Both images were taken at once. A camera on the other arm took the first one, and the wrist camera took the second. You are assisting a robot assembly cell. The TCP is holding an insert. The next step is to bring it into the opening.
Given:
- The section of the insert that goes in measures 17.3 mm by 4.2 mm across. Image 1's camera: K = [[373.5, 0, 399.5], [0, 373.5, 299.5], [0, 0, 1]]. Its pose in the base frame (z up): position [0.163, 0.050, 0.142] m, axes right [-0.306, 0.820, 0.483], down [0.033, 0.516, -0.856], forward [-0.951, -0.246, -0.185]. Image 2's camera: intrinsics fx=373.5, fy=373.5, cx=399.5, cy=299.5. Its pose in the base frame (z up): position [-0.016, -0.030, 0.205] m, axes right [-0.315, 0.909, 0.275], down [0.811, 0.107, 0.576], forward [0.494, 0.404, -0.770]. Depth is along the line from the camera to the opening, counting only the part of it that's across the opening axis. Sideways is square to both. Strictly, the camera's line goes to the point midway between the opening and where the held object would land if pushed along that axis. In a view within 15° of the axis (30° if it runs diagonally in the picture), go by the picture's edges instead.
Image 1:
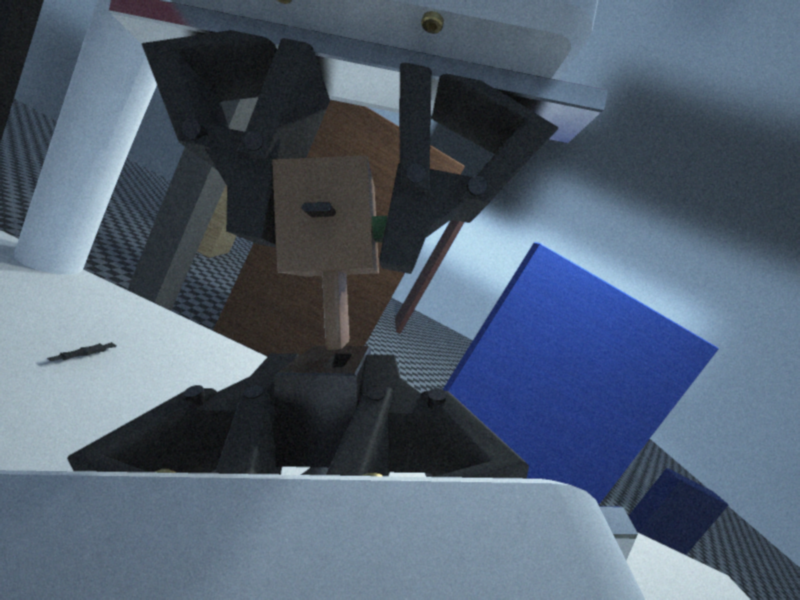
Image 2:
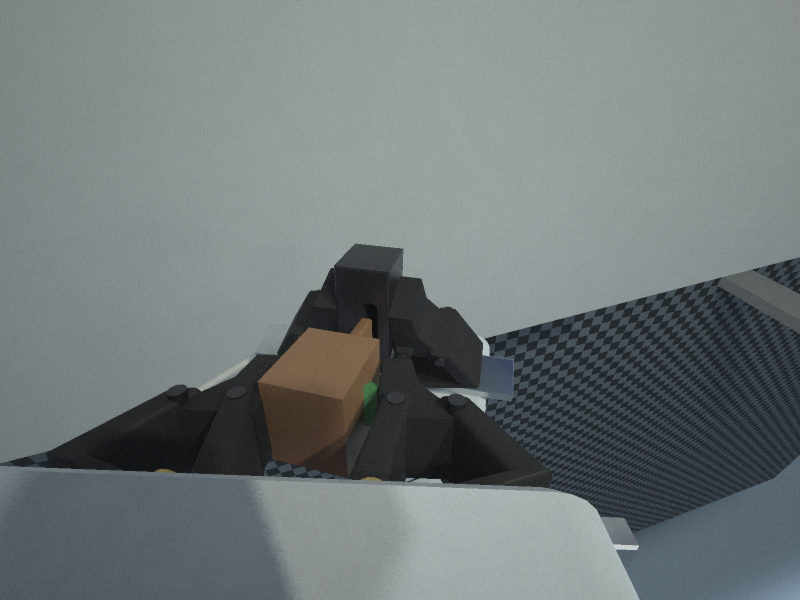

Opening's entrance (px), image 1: [338, 359]
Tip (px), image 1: [338, 344]
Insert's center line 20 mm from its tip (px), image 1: [335, 274]
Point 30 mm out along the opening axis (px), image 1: [338, 255]
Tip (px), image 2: [367, 337]
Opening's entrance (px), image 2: [369, 325]
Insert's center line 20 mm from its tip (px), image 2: [346, 369]
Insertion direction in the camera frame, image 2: [0.22, -0.46, 0.86]
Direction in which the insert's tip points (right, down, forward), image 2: [0.27, -0.43, 0.86]
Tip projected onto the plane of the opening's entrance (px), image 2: [370, 330]
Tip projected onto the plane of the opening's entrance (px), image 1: [338, 361]

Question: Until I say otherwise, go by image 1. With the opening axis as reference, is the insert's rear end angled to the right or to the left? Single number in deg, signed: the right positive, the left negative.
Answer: -3

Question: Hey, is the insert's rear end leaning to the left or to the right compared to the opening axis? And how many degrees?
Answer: 3° left

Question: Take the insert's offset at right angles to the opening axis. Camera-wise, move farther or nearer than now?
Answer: Farther

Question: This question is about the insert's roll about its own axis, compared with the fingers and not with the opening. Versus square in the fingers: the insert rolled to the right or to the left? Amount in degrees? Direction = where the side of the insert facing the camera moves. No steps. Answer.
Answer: 0°

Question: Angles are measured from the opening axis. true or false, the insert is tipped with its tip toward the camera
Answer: true

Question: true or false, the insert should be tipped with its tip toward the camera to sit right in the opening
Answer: false
